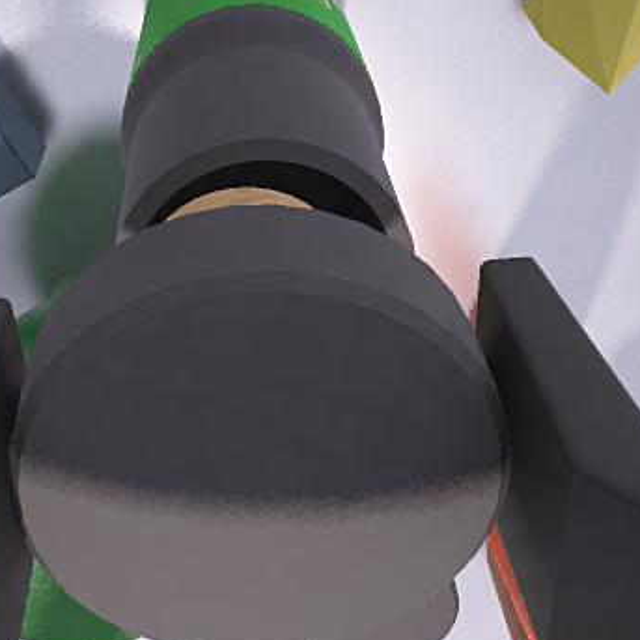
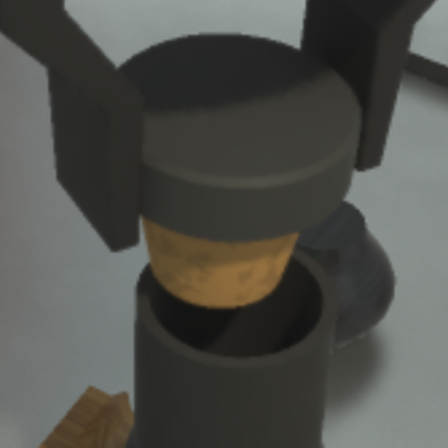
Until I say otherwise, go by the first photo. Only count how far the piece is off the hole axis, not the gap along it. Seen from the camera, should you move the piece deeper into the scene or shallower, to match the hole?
Deeper
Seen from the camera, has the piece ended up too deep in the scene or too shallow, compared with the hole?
Too shallow
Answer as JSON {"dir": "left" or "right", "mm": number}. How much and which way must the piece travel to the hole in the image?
{"dir": "right", "mm": 2}
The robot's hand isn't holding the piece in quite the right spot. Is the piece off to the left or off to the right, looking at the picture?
It's off to the left.
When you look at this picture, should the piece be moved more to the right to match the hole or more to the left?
right
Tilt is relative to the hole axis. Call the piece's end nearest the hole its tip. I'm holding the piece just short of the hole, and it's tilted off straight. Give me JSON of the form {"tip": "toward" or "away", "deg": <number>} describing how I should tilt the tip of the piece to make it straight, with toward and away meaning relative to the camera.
{"tip": "away", "deg": 2}
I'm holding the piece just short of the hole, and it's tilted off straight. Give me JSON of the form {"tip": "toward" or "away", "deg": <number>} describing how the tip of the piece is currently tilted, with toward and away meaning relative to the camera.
{"tip": "toward", "deg": 2}
